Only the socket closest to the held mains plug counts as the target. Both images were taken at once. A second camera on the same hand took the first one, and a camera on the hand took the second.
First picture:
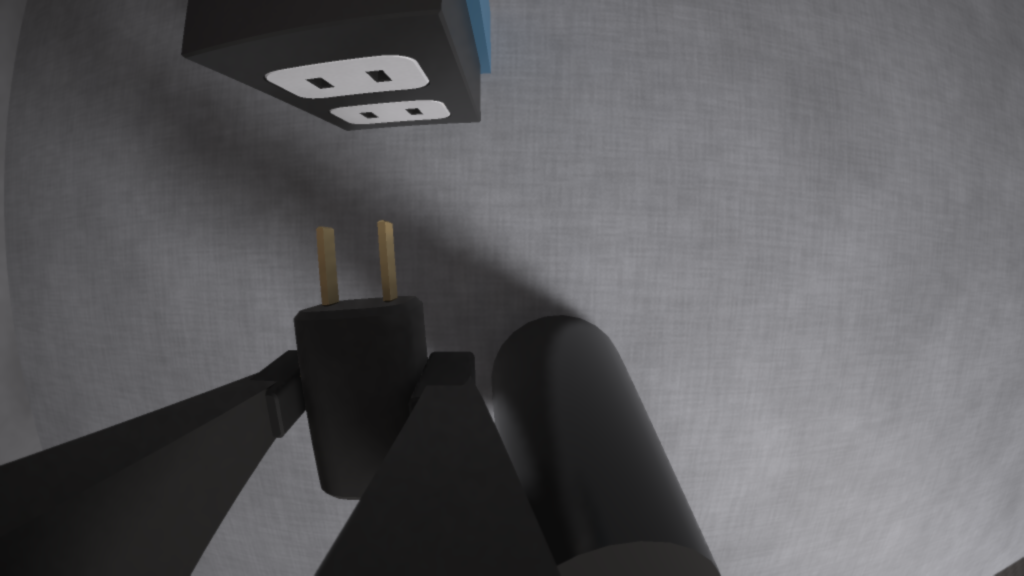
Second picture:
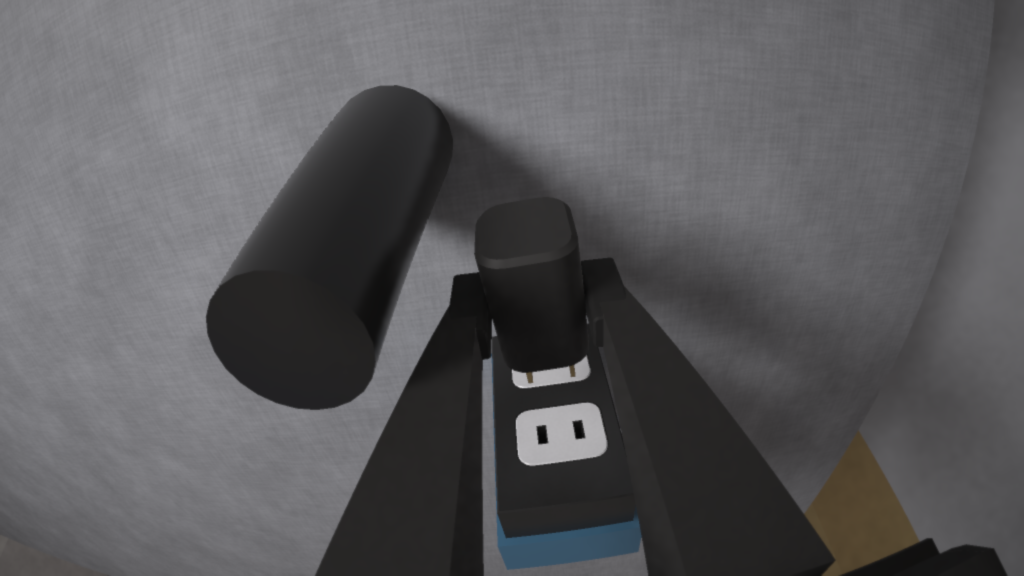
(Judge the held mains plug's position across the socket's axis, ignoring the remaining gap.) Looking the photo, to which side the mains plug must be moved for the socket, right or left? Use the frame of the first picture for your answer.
Left
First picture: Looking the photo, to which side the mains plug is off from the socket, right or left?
Right
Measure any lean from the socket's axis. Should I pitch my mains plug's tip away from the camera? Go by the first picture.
No.
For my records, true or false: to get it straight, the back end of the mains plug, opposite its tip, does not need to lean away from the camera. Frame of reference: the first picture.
False
